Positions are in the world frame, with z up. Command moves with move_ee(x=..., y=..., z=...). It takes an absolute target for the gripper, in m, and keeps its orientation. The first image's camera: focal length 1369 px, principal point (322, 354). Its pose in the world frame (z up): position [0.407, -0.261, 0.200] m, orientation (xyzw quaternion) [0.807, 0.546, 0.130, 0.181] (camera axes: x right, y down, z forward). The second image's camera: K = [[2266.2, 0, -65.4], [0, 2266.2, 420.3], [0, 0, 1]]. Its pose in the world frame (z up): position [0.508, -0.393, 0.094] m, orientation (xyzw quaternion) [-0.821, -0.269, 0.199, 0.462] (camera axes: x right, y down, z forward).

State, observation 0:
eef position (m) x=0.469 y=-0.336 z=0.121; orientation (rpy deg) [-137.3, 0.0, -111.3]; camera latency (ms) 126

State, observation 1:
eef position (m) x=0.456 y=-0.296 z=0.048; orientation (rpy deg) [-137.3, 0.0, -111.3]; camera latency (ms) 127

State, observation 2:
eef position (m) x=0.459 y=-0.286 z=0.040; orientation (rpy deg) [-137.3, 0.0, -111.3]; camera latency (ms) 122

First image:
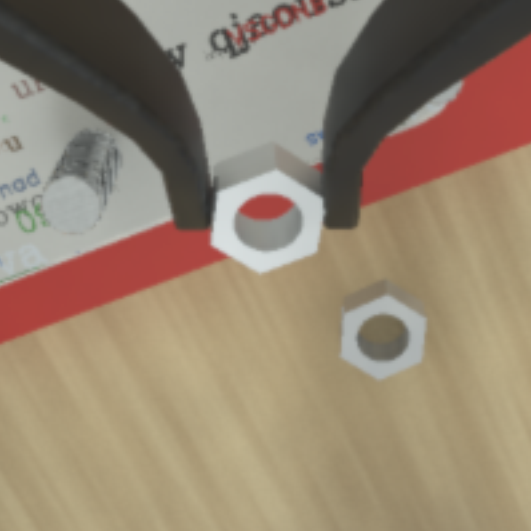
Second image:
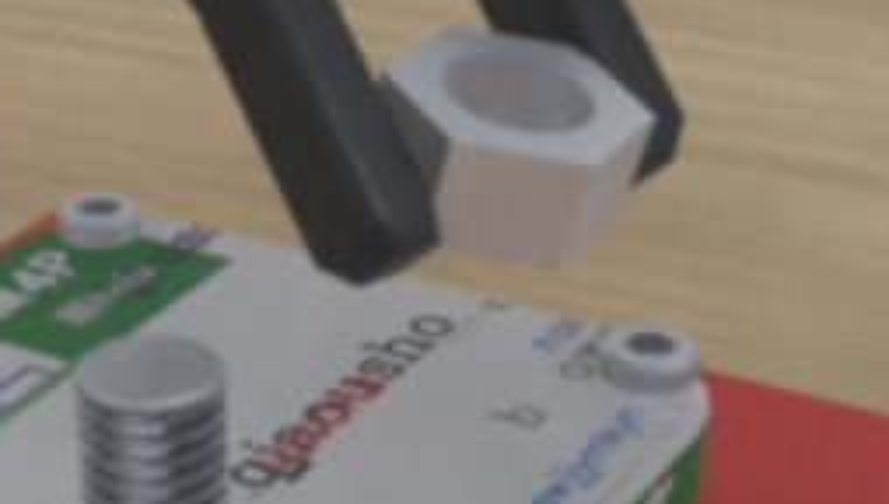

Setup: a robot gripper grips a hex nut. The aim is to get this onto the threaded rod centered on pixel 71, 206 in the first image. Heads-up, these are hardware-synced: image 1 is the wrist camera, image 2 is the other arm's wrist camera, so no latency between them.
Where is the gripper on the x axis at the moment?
0.459

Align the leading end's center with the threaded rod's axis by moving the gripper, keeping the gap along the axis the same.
move_ee(x=0.452, y=-0.309, z=0.040)

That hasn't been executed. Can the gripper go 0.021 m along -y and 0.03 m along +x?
move_ee(x=0.489, y=-0.307, z=0.040)

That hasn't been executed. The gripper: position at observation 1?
x=0.456 y=-0.296 z=0.048
